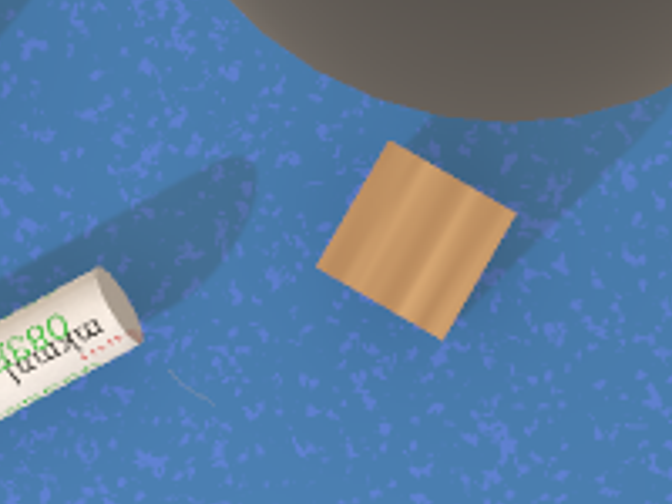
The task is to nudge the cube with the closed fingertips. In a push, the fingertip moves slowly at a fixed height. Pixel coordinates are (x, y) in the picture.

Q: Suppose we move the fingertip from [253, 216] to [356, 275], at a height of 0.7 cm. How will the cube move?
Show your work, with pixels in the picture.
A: In the picture, it goes mostly right.
The center of mass is at [418, 242].
The push's line passes below the center of mass.
Pushing right, below the center of mass, turns it counterclockwise.
Answer: It slides, and turns counterclockwise by about 15° (seen from above).
